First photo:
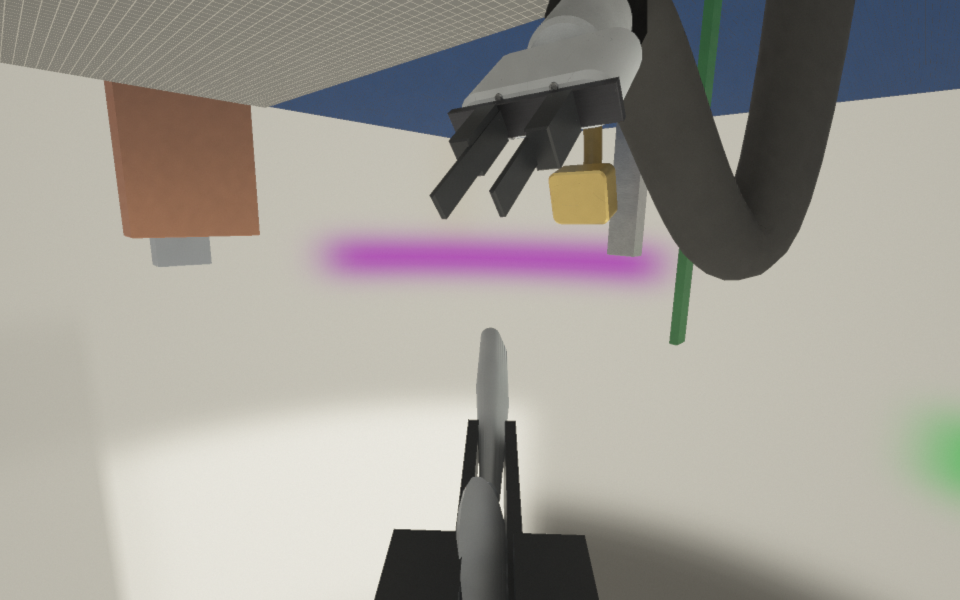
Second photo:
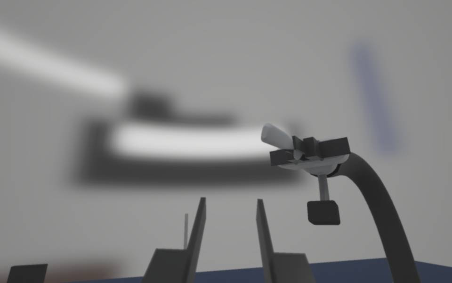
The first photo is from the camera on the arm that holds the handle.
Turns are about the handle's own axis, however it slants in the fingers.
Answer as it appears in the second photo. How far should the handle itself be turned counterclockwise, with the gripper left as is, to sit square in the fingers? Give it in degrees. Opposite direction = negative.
23

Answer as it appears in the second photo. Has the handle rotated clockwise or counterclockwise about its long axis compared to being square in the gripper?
Clockwise

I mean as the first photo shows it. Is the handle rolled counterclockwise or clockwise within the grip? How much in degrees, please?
Counterclockwise, 23°

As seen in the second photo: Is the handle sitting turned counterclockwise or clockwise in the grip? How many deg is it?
Clockwise, 23°
